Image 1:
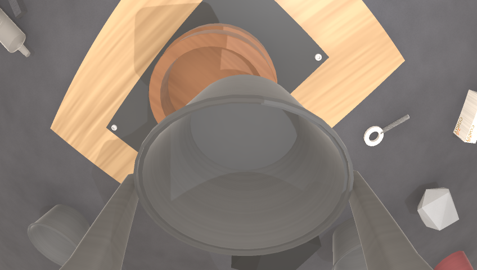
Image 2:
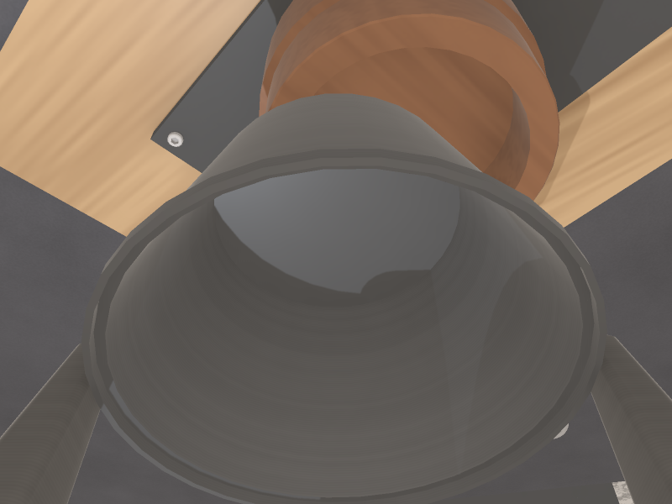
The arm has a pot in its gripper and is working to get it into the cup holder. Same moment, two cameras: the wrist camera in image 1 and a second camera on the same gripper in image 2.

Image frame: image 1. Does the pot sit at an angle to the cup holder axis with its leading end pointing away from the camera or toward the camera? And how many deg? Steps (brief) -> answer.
If it were straight, the pot would be seen about 27° from end-on
It's seen about 33° from end-on
Its rear end leans 33 - 27 = 6° away from the camera, so its leading end points toward the camera
Answer: 6 degrees toward

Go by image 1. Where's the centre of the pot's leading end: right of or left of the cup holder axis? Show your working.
Leading end at (244, 127), cup holder at (211, 99)
Gap along the axis ≈ 24.4 mm
Pushed straight in, it lands at (244, 106)
Its miss has a component of 33.1 px right
Scale that way ≈ 1.89 px/mm
Offset = 33.1 / 1.89 = 17.5 mm
Answer: right

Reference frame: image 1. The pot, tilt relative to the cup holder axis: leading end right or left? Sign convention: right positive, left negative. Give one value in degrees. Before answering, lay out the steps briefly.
Leading end at (244, 127)
30 mm back along its center line: (243, 172)
If it were straight, that would be at (245, 165)
The difference has a component of 0.6 px left
At about 2.79 px/mm, that's 0.6 / 2.79 = 0.2 mm
Its rear end leans asin(0.2 / 30) = 0° that way
Answer: 0

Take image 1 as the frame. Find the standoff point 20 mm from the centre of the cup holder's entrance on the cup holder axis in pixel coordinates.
(207, 114)

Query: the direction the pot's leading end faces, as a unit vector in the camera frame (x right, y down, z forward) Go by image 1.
[0.03, -0.56, 0.83]

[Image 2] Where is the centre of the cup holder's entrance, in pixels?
(408, 162)

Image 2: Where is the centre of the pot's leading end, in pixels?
(337, 214)

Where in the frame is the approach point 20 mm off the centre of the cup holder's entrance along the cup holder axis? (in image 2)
(417, 216)

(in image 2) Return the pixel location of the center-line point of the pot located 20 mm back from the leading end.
(340, 278)

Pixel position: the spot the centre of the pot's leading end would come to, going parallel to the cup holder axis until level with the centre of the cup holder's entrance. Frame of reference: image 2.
(336, 147)

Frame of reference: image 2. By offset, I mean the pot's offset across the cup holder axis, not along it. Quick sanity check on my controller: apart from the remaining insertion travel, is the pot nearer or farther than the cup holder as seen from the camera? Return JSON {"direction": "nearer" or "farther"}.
{"direction": "nearer"}

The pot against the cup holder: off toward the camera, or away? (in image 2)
toward the camera

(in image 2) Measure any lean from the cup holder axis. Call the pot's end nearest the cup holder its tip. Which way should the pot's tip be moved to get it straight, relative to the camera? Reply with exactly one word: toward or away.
toward

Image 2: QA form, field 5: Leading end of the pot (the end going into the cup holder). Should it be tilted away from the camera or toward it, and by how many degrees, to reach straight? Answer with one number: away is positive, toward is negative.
-6°
